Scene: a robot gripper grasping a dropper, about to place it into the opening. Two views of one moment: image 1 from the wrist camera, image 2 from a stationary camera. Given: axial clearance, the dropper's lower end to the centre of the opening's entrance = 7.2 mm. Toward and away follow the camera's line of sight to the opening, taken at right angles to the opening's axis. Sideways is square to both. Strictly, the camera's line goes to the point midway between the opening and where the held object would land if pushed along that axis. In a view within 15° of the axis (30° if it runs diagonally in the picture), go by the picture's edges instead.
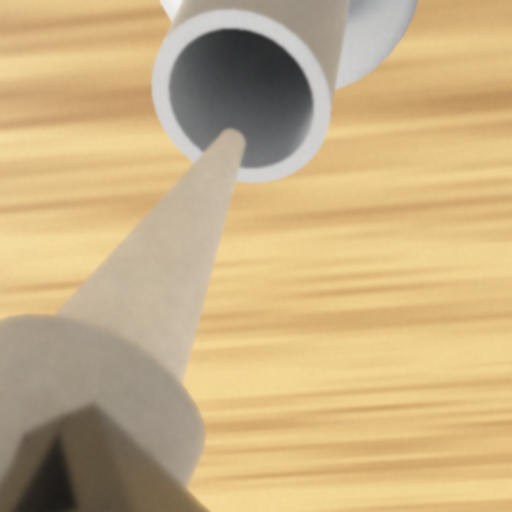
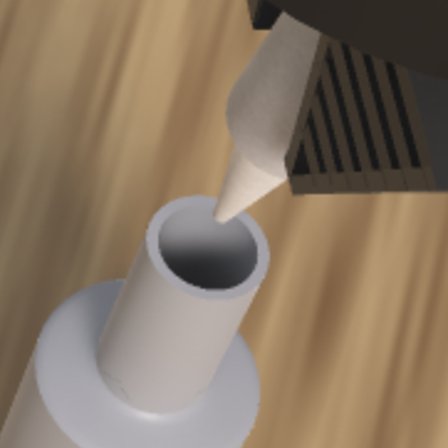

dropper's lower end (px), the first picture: [233, 140]
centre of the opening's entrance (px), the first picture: [241, 102]
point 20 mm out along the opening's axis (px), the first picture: [203, 227]
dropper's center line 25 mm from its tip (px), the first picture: [121, 346]
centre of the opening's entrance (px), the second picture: [207, 247]
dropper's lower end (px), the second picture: [221, 215]
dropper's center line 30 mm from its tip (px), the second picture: [290, 121]
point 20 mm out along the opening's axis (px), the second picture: [248, 162]
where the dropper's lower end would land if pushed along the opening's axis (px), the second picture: [207, 244]
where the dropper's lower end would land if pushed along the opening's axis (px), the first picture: [245, 99]
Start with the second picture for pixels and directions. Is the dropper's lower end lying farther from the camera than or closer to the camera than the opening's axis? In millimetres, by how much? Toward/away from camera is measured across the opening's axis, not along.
farther, 0.3 mm
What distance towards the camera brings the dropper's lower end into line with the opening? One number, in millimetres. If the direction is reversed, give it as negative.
0.3
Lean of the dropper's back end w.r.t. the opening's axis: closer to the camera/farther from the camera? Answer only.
closer
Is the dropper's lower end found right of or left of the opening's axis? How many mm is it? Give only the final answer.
left, 0.2 mm
